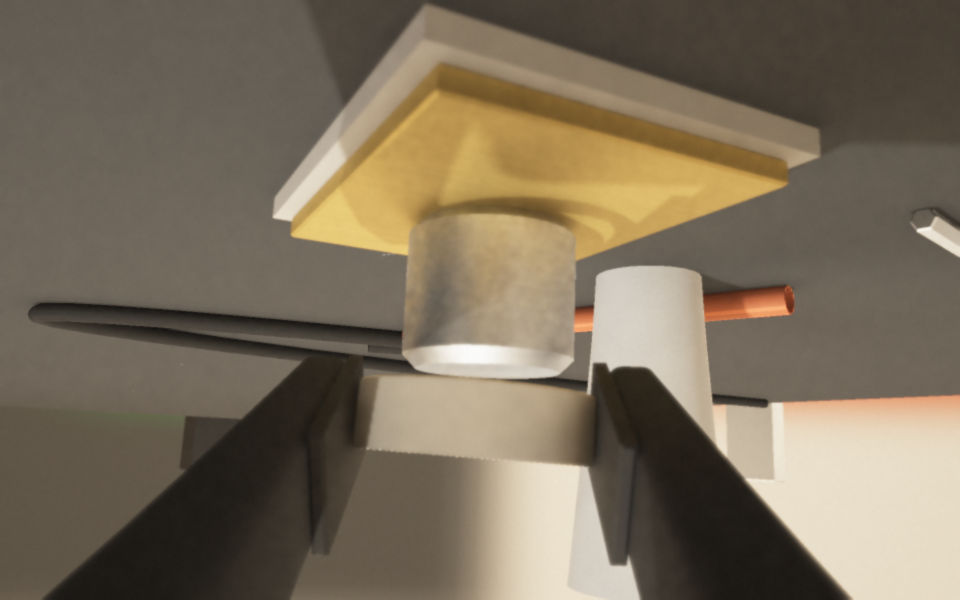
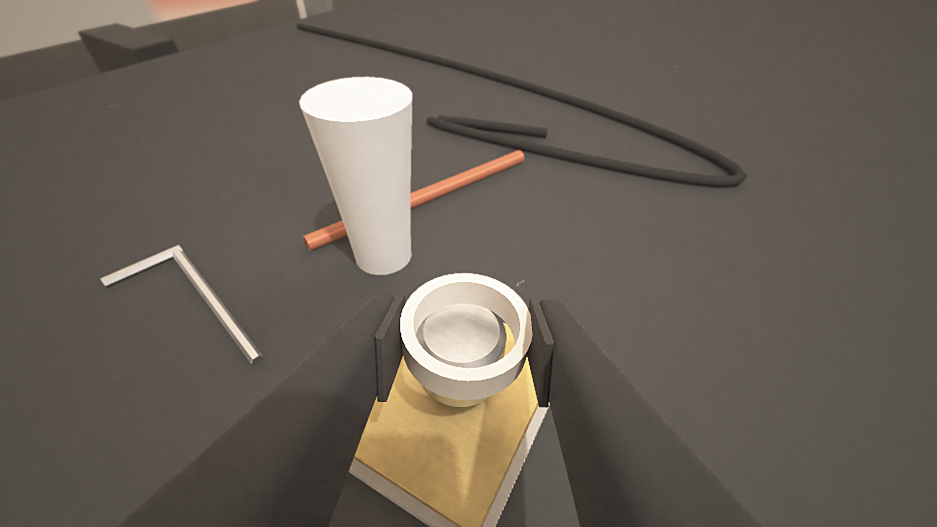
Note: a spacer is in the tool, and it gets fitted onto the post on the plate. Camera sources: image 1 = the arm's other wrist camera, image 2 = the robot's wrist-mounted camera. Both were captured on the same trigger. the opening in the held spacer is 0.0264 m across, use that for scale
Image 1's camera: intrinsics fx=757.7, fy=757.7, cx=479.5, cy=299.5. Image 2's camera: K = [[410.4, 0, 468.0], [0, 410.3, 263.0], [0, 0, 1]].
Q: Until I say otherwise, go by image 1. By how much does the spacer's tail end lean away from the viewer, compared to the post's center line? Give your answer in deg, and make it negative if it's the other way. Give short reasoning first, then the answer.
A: If it were straight, the spacer would be seen about 86° from end-on
It's seen about 85° from end-on
Its tail end leans 86 - 85 = 1° toward the viewer, so its leading end points away from the viewer
So: -1
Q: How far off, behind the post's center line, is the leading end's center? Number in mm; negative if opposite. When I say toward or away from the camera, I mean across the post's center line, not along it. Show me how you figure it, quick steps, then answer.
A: Image 1: leading end at [478, 390], post at [487, 371]
Image 2: leading end at [464, 342], post at [461, 329]
Let g be the gap along the axis, d the offset away from image 1's camera, and s the offset to the right in image 1
s ≈ -1.2 mm
In image 1 it looks 2.7 mm out along the axis: 0.99 g + 0.1 d = 2.7
In image 2 it looks -3.4 mm out along the axis: 0.6 g + 0.8 d + 0.03 s = -3.4
Solving: g = 3.4 mm, d = -6.8 mm
So: -6.8
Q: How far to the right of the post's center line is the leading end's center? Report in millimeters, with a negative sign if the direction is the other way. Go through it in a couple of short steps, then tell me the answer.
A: Leading end at [478, 390], post at [487, 371]
Gap along the axis ≈ 3.4 mm
Pushed straight on, it lands at [479, 365]
Its miss has a component of 8.4 px to the left
Scale that way ≈ 6.95 px/mm
Offset = 8.4 / 6.95 = 1.2 mm
So: -1.2
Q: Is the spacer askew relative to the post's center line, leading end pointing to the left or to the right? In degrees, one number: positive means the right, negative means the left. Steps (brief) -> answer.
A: Leading end at [478, 390]
10 mm back along its center line: [472, 463]
If it were straight, that would be at [475, 463]
The difference has a component of 3.0 px to the left
At about 7.35 px/mm, that's 3.0 / 7.35 = 0.4 mm
Its tail end leans asin(0.4 / 10) = 2° that way, so its leading end points to the right
So: 2
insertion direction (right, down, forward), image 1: [0.04, -0.98, 0.19]
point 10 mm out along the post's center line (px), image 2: [461, 306]
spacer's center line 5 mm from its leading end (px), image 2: [466, 331]
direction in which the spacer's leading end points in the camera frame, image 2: [-0.06, 0.71, 0.70]
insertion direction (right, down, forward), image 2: [-0.02, 0.72, 0.69]
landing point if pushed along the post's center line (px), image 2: [464, 349]
